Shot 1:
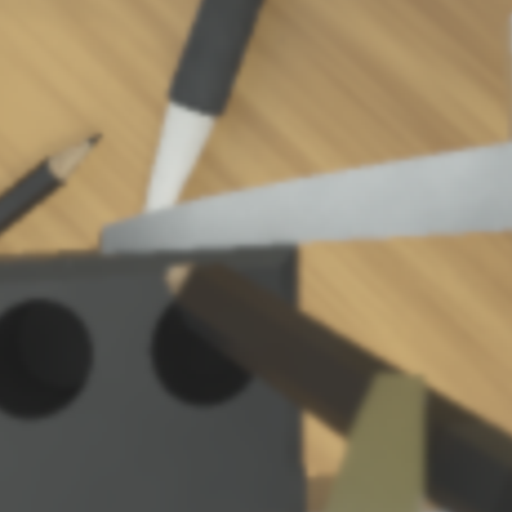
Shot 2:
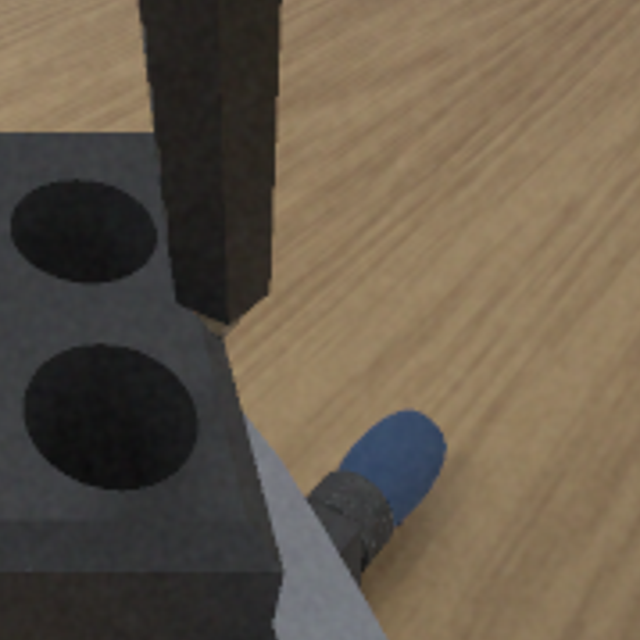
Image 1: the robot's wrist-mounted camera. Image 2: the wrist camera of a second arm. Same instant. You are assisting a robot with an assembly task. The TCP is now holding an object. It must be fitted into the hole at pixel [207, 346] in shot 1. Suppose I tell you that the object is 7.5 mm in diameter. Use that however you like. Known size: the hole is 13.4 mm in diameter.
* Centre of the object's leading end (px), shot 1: [168, 270]
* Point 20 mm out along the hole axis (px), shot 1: [201, 363]
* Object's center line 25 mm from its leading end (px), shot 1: [248, 322]
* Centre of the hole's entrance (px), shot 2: [109, 412]
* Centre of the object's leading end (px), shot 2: [221, 334]
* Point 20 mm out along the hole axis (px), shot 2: [129, 216]
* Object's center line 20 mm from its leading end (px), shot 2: [216, 228]
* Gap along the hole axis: 3.8 mm
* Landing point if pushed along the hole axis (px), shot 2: [215, 368]
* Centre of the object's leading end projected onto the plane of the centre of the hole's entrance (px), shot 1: [170, 269]
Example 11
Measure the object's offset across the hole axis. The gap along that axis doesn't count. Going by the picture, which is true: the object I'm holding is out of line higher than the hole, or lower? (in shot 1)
higher
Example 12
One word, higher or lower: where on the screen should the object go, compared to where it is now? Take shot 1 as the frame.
lower
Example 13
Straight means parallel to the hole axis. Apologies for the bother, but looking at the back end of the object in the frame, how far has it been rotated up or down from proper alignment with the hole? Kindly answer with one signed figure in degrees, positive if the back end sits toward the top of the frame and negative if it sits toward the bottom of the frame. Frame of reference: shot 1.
-10°
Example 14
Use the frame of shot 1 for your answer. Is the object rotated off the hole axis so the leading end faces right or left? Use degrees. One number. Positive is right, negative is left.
-23
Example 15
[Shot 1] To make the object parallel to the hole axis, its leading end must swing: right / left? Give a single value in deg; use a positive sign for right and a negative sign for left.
23
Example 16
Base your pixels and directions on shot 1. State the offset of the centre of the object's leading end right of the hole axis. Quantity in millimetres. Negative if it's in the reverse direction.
-4.8
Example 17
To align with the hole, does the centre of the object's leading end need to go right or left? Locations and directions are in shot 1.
Right
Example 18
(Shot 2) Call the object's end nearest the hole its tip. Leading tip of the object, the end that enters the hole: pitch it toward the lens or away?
Toward the lens
